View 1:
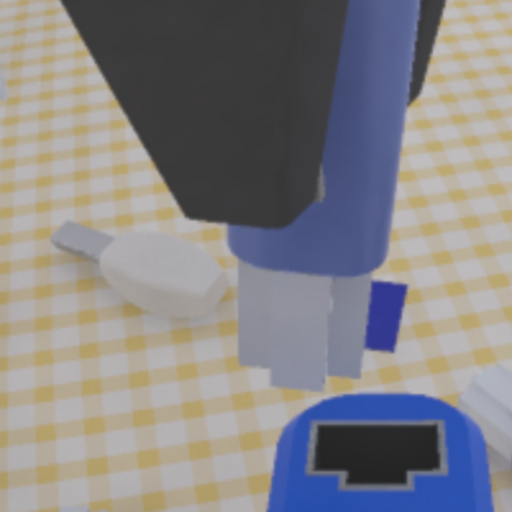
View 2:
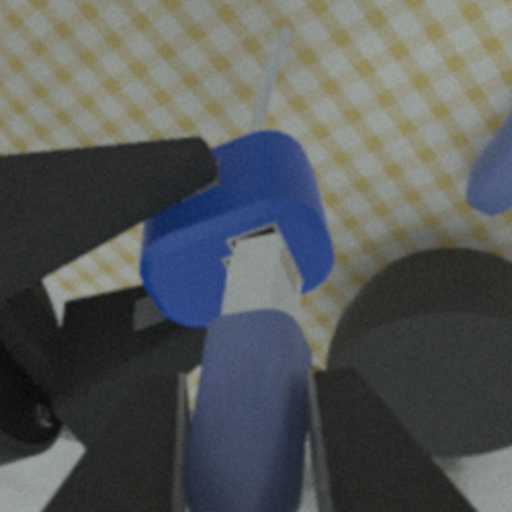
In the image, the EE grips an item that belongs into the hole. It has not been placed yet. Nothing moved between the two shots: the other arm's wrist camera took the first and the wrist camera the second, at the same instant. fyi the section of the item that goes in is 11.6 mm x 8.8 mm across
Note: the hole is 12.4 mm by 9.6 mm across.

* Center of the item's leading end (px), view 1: (303,349)
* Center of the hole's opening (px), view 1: (377,447)
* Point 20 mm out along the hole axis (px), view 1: (373,272)
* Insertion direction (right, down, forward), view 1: [0.02, 0.90, 0.43]
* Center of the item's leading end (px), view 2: (269,261)
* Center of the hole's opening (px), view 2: (265,261)
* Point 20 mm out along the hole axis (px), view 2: (275,341)
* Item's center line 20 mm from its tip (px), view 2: (257,368)
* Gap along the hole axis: 10.0 mm
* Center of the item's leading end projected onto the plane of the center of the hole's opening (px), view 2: (265,224)
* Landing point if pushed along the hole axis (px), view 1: (308,431)
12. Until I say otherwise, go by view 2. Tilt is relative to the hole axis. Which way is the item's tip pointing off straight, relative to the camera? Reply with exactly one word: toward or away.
toward
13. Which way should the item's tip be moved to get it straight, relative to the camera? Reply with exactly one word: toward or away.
away
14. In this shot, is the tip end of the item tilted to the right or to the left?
It's tilted to the right.
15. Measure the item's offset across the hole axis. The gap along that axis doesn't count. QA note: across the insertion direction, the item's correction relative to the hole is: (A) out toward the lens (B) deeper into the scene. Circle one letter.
B
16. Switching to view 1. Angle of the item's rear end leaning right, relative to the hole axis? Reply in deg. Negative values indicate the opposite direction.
5.5
